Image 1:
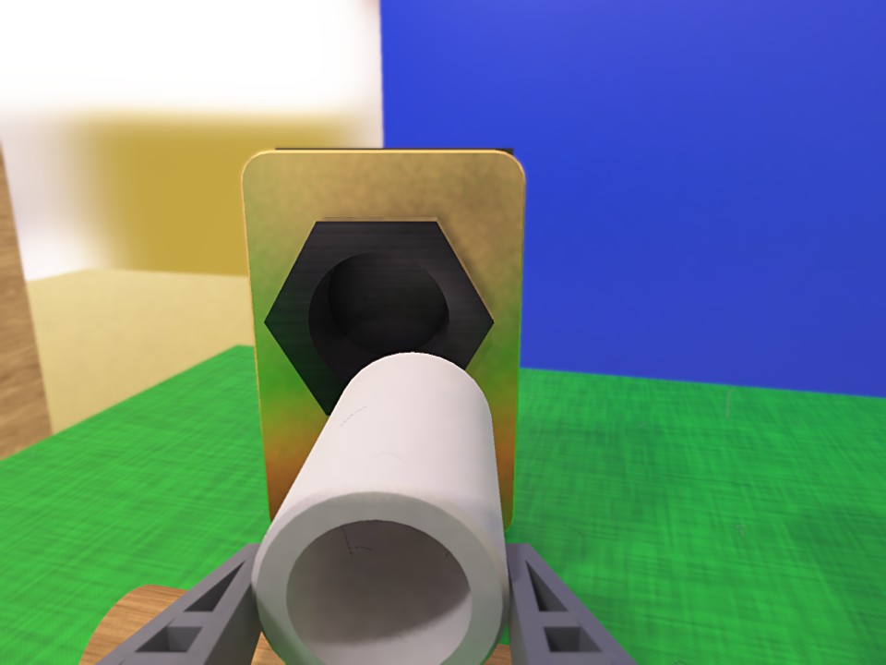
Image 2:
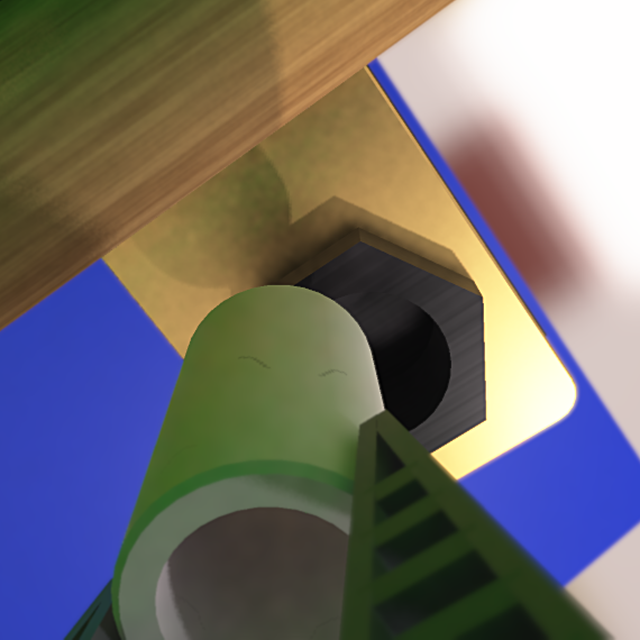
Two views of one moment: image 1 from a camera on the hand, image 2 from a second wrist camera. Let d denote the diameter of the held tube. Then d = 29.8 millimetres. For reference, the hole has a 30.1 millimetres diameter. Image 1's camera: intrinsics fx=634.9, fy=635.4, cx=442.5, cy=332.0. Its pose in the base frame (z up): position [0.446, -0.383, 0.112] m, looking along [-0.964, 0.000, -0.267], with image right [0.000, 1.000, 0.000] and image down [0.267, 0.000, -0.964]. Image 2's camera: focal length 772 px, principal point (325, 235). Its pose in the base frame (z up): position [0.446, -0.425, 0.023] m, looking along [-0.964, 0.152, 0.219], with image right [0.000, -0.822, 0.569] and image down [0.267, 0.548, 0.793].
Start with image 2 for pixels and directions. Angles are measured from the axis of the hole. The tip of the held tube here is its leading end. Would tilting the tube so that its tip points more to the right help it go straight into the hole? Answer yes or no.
yes
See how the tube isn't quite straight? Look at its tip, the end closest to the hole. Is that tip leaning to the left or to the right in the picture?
Left
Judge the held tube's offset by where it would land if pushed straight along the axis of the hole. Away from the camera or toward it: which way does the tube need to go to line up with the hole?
away
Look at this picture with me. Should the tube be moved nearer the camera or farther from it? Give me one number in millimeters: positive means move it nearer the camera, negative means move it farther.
-8.3 mm
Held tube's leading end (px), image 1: (413, 427)
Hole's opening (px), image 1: (379, 322)
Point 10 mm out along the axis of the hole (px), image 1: (374, 335)
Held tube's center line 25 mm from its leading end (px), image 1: (400, 493)
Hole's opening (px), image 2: (369, 368)
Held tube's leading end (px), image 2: (279, 374)
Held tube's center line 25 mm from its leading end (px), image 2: (275, 460)
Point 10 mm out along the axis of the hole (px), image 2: (373, 394)
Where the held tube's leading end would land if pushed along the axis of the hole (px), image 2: (285, 327)
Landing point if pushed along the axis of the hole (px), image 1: (417, 391)
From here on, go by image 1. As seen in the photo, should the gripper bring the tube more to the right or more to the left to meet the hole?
It should bring it more to the left.
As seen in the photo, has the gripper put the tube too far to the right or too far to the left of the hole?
It has put it too far to the right.
